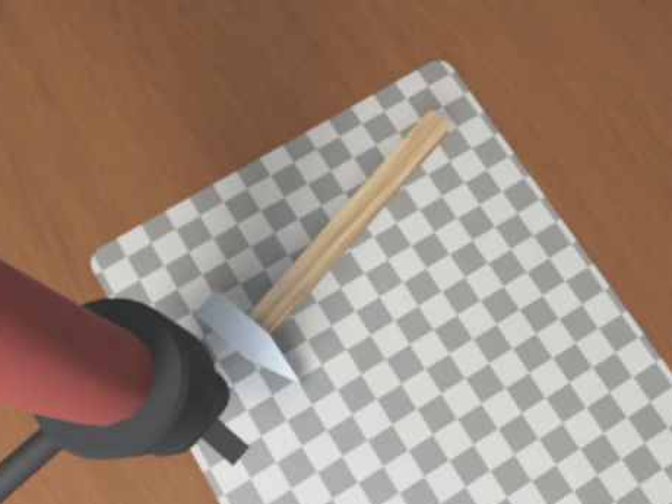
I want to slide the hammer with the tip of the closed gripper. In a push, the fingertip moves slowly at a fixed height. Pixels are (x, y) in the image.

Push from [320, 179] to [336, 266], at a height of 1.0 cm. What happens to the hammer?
It slides, and turns clockwise by about 25° (seen from above).
